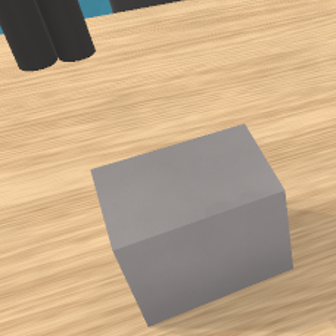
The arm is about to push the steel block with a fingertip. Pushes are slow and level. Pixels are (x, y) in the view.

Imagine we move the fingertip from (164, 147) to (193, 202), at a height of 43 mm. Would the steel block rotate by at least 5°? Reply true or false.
false
